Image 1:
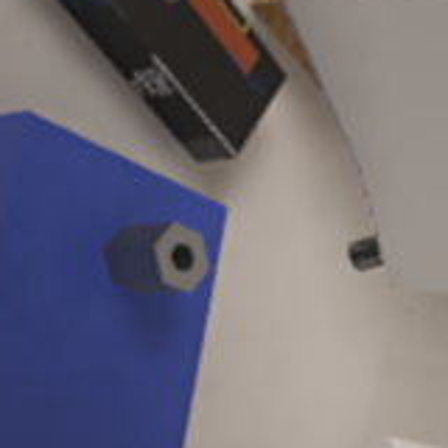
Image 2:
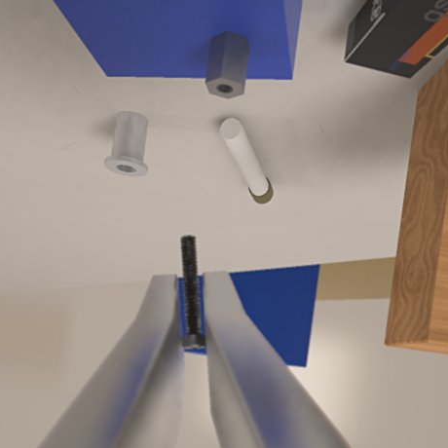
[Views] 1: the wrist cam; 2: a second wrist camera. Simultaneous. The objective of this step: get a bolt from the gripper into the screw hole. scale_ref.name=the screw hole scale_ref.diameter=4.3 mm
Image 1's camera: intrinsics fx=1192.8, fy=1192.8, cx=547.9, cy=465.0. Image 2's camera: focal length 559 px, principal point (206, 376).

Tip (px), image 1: (356, 256)
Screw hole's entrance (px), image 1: (182, 257)
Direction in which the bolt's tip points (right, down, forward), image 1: [-0.86, 0.13, 0.49]
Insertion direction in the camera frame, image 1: [-0.85, -0.06, 0.53]
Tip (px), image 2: (188, 236)
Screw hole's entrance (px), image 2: (224, 88)
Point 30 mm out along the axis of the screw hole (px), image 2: (209, 208)
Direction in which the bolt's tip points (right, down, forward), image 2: [-0.06, -1.00, 0.02]
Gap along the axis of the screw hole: 39.0 mm
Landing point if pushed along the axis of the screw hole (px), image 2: (208, 76)
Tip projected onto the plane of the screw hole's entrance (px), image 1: (148, 264)
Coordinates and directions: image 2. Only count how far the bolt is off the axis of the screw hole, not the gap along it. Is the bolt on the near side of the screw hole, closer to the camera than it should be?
Yes
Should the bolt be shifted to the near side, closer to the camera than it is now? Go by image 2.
No
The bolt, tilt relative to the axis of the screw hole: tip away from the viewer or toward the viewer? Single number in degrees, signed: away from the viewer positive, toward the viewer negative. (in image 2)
2
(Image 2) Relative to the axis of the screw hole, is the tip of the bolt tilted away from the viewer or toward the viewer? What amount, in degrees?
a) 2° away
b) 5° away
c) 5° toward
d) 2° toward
a
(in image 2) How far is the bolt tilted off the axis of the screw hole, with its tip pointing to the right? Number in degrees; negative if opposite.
-11
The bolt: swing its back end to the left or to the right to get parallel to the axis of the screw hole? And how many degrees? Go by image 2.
Left, 11°
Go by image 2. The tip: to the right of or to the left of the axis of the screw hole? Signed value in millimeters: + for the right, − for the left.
-4.2
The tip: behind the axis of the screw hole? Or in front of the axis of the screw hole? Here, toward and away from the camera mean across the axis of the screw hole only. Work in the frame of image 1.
In front
